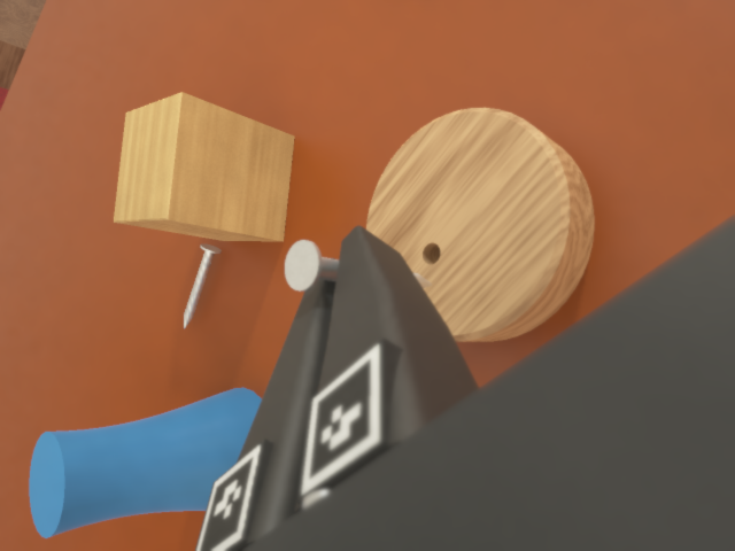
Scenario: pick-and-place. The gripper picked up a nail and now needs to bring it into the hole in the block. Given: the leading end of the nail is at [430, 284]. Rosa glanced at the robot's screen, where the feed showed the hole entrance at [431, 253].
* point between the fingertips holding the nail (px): [356, 262]
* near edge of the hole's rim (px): [440, 255]
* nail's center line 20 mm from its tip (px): [385, 277]
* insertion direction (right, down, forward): [0.65, 0.09, 0.76]
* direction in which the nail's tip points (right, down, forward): [0.65, 0.09, 0.76]
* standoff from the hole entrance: 9.6 mm
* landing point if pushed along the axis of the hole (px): [448, 287]
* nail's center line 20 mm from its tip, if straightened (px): [385, 277]

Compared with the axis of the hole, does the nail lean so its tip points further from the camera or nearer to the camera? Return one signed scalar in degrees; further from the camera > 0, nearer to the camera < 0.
0

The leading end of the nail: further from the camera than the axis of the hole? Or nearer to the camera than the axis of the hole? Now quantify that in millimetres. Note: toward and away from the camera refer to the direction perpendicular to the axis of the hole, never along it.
8.6 mm nearer

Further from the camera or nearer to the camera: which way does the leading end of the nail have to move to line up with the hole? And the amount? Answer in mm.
8.6 mm further
